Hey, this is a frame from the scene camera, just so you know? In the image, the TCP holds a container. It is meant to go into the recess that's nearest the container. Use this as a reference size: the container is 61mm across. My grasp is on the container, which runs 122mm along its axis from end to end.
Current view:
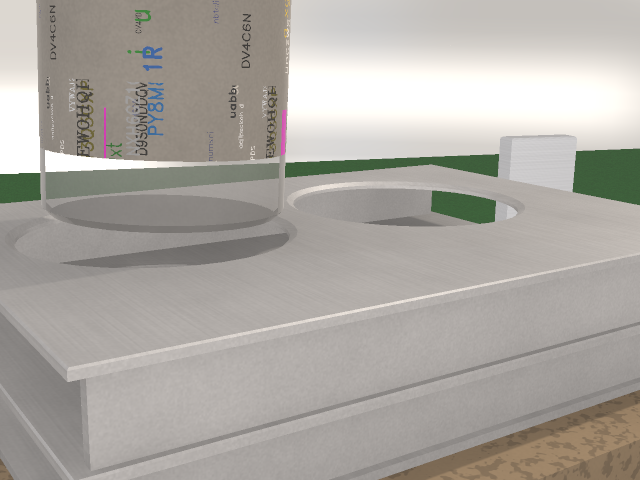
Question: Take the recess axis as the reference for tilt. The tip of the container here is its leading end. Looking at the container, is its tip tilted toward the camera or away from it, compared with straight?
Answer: toward
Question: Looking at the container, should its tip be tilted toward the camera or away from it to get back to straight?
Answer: away
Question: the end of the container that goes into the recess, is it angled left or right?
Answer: left
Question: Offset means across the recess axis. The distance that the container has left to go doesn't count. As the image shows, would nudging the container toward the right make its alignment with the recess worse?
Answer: Yes
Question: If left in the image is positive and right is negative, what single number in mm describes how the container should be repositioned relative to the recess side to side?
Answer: +2.6 mm
